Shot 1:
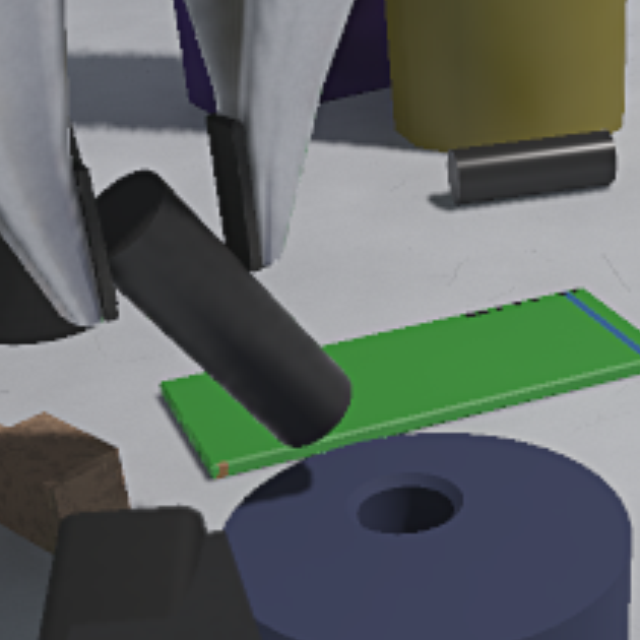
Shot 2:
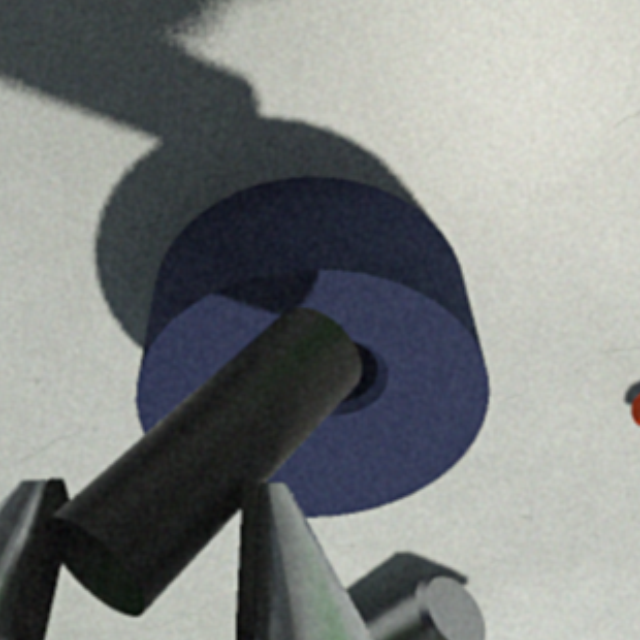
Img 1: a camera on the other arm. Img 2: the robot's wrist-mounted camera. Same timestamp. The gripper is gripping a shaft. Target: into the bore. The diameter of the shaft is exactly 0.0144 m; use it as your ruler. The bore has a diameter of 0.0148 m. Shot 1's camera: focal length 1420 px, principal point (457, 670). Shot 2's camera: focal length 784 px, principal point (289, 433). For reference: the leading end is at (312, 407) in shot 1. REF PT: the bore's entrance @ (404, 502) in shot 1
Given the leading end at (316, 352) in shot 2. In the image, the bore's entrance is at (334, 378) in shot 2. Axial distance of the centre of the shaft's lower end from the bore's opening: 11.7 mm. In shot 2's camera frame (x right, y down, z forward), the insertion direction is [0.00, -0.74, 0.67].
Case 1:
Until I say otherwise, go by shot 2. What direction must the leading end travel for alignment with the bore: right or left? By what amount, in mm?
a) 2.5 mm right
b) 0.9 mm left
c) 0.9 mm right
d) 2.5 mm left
a
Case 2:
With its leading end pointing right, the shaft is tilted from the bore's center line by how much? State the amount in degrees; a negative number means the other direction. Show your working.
Leading end at (316, 352)
30 mm back along its center line: (178, 486)
If it were straight, that would be at (323, 528)
The difference has a component of 144.6 px left
At about 8.55 px/mm, that's 144.6 / 8.55 = 16.9 mm
Its tail end leans asin(16.9 / 30) = 34° that way, so its leading end points right
Answer: 34
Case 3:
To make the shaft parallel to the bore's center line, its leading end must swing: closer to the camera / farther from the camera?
Closer
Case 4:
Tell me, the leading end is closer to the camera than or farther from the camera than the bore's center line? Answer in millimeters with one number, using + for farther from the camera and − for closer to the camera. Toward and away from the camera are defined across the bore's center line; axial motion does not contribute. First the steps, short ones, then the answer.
Shot 2: leading end at (316, 352), bore at (334, 378)
Shot 1: leading end at (312, 407), bore at (404, 502)
Let g be the gap along the axis, d the offset away from shot 2's camera, and s the offset to the right in shot 2
s ≈ -2.5 mm
In shot 2 it looks -3.8 mm out along the axis: 0.69 g + 0.72 d + 0.01 s = -3.8
In shot 1 it looks 15.4 mm out along the axis: 0.86 g - 0.38 d + 0.34 s = 15.4
Solving: g = 11.6 mm, d = -16.4 mm
Answer: -16.4
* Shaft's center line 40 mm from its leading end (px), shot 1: (140, 235)
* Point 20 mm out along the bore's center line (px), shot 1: (395, 381)
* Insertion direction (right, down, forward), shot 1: [0.05, 0.79, 0.61]
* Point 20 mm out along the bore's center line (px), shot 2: (340, 472)
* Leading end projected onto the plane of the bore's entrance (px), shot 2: (314, 300)
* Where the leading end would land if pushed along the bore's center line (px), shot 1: (320, 474)
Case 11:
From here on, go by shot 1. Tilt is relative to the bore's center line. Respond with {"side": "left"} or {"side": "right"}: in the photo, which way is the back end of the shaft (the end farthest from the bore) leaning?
{"side": "left"}
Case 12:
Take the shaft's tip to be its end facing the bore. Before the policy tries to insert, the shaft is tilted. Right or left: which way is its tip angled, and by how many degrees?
Right, 29 degrees
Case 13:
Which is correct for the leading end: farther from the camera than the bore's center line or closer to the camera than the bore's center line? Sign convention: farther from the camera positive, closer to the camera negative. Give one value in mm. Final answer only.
11.0
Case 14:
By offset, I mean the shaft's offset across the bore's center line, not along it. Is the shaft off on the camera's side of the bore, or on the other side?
the other side
